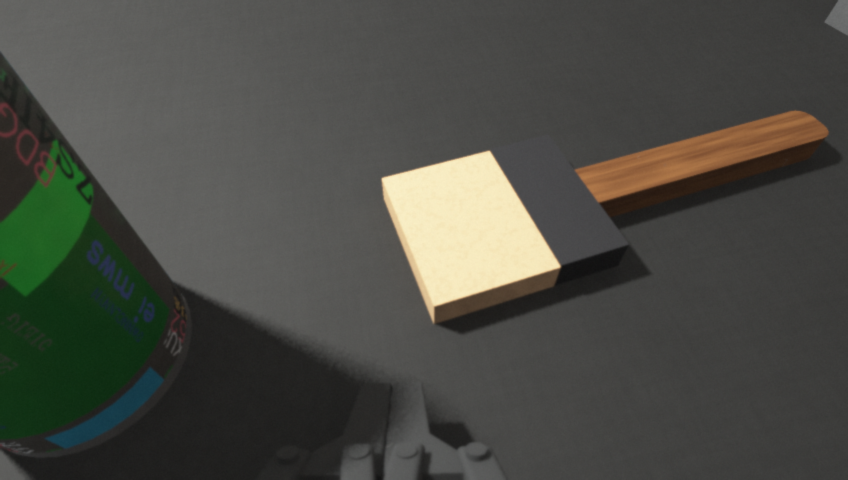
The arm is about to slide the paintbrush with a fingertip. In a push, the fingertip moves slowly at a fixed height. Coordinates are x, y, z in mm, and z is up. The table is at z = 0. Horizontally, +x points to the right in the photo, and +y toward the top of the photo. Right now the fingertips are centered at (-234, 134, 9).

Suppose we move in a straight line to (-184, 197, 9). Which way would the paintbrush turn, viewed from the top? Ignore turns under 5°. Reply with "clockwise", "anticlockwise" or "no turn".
clockwise

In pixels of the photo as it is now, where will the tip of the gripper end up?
(538, 235)

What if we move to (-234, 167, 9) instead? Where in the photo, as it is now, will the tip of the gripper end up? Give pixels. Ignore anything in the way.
(396, 310)

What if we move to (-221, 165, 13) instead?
(436, 307)
